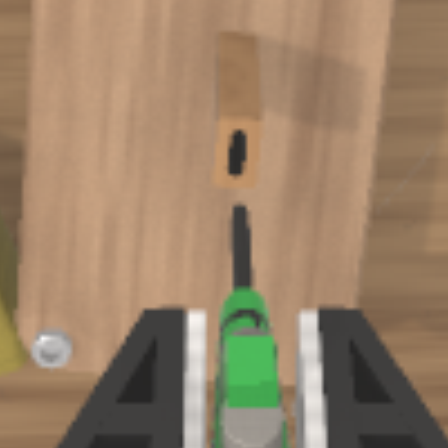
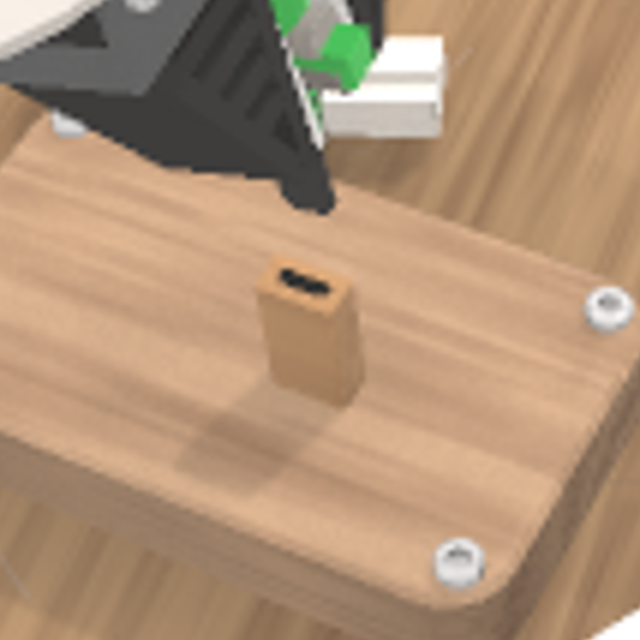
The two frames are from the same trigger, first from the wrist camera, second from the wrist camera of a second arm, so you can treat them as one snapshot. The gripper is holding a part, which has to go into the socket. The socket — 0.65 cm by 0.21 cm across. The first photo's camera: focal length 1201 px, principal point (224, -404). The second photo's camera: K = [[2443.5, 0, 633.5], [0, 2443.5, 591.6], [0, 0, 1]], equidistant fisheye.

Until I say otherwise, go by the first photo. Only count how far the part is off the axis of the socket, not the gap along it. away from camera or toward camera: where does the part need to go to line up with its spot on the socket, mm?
away from camera, 2.5 mm

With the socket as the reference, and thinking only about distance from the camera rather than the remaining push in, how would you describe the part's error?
Closer to the camera than the target

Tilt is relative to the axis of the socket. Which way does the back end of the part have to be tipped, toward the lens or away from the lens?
Toward the lens
